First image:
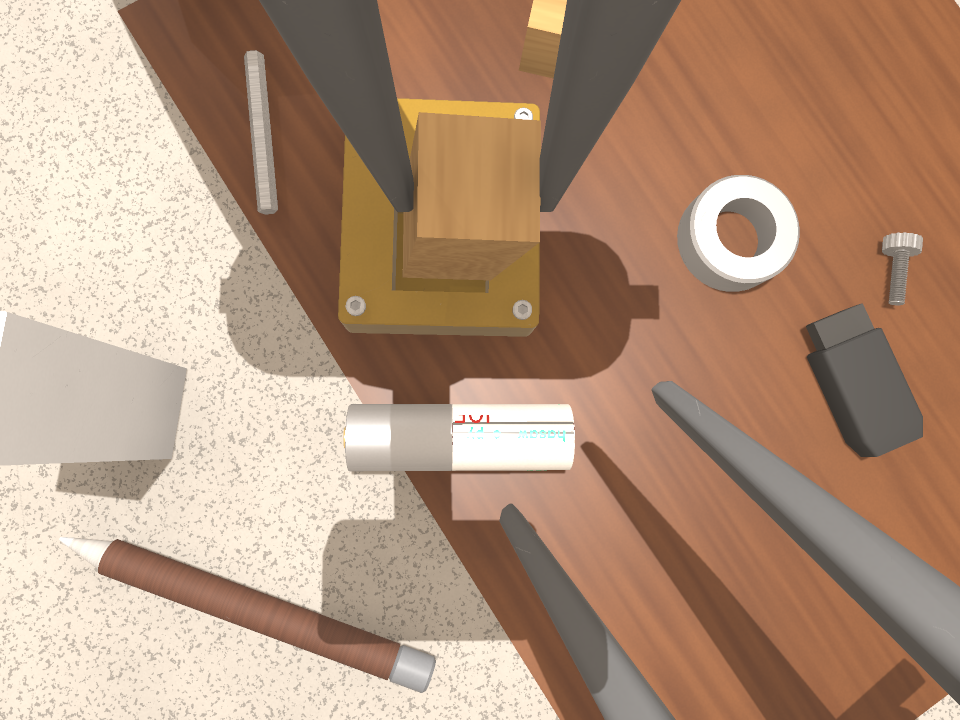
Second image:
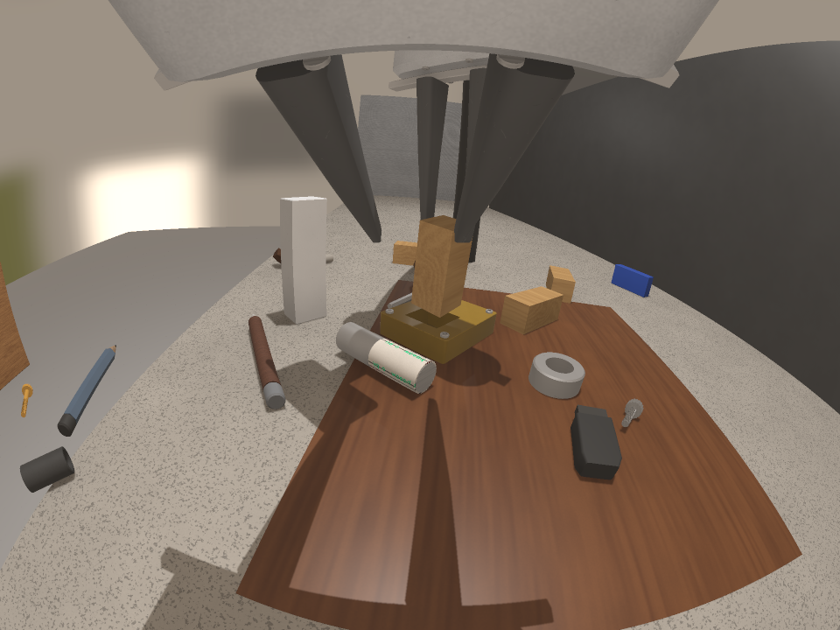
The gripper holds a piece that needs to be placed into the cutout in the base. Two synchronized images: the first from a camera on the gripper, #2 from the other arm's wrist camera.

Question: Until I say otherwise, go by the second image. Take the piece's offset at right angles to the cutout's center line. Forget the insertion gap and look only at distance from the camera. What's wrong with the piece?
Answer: Too close to the camera.
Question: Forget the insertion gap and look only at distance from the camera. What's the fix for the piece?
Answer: Move it away from the camera.
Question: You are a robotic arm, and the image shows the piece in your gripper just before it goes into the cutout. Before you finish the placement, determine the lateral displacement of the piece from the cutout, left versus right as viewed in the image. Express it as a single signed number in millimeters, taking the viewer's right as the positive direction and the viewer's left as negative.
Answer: +1.5 mm
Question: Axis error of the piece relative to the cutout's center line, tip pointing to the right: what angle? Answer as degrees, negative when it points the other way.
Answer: -2
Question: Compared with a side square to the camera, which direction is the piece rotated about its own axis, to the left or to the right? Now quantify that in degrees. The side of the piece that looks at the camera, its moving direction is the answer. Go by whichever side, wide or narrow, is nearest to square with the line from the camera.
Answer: 33° left
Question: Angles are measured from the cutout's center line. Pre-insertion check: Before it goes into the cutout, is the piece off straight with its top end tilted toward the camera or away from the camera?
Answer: Its top end is tilted 8° toward the camera.
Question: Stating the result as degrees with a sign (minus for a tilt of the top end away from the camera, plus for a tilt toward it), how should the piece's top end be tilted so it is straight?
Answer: -8°
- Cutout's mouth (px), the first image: (441, 244)
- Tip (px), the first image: (447, 235)
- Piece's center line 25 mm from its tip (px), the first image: (457, 216)
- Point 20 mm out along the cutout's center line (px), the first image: (441, 225)
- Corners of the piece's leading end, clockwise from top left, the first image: (403, 188), (491, 193), (490, 280), (402, 277)
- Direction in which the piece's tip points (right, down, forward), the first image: [-0.15, 0.02, 0.99]
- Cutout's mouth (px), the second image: (432, 316)
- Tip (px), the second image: (436, 304)
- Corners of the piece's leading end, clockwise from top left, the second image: (411, 303), (433, 292), (460, 305), (439, 317)
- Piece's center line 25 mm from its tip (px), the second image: (440, 273)
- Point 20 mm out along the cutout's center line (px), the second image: (435, 291)
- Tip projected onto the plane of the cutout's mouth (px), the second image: (434, 316)
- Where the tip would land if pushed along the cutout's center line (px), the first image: (447, 244)
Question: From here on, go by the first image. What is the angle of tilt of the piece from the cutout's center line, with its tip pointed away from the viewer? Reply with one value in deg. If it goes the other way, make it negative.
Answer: 6
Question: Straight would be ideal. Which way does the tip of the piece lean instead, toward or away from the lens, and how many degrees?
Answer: Away from the lens, 6°
